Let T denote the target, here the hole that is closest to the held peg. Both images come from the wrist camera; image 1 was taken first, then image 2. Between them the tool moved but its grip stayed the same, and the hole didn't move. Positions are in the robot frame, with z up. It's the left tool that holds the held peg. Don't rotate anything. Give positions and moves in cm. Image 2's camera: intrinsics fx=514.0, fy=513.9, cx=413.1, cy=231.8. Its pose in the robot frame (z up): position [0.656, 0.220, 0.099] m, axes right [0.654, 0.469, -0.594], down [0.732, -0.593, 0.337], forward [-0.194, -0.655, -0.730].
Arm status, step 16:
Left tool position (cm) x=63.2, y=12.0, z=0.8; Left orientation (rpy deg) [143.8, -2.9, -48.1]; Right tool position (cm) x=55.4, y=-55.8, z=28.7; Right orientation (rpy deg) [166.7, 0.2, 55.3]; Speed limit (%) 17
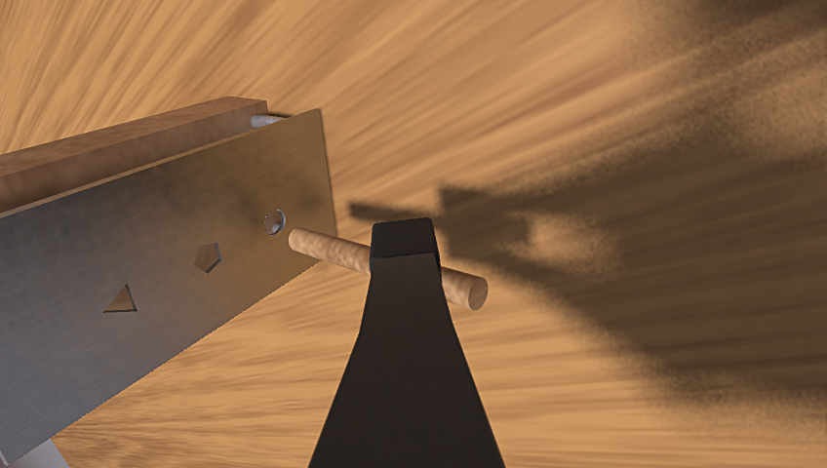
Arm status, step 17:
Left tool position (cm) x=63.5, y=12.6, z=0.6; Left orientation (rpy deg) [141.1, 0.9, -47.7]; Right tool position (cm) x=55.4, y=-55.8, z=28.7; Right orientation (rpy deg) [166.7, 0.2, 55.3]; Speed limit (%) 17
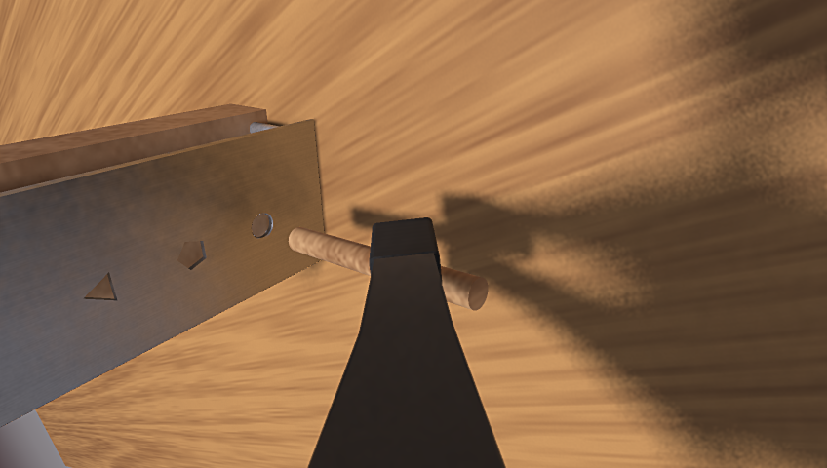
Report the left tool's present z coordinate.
0.6
